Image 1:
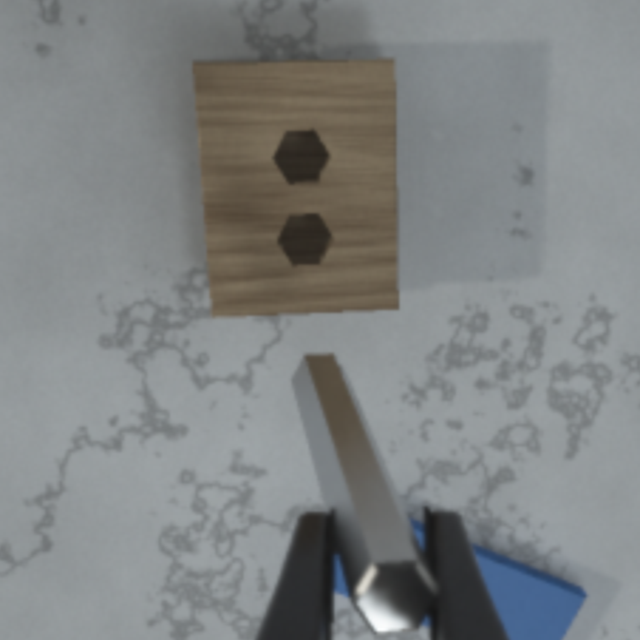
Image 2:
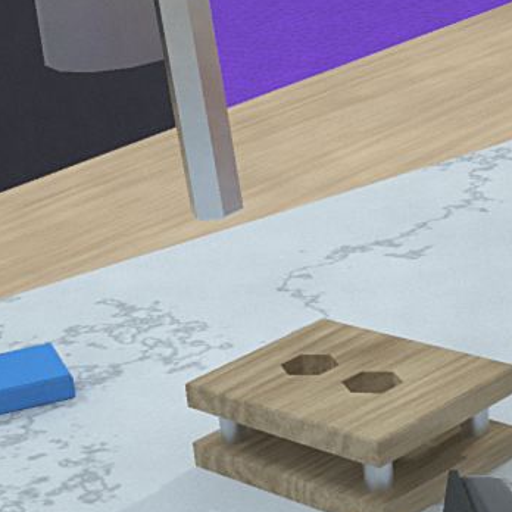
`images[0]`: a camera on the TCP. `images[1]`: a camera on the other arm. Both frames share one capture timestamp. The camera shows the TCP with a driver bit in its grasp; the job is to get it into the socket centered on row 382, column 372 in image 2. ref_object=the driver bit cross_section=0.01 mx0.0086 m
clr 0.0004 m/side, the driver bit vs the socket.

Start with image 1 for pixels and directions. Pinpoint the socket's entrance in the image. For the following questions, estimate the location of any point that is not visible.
(301, 157)

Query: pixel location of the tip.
(319, 377)

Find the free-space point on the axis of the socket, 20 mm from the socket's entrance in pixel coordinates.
(309, 166)

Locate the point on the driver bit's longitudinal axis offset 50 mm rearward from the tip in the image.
(359, 492)

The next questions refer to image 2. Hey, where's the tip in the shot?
(217, 213)

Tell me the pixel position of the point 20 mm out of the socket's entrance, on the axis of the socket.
(363, 272)

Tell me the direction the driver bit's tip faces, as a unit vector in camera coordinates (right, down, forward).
[0.20, 0.90, 0.39]

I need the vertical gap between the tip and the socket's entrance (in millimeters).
25.6 mm

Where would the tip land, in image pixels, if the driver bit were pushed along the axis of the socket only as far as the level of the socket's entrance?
(233, 343)

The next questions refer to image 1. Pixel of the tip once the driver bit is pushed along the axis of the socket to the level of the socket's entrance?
(309, 342)

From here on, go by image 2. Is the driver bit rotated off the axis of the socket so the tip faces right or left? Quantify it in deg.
Right, 3 degrees

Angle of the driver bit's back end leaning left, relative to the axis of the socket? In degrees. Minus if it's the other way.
+3

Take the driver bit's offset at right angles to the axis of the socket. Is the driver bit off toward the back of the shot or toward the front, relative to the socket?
Toward the back

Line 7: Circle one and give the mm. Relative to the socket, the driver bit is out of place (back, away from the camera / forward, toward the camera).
Back, away from the camera, 24.8 mm
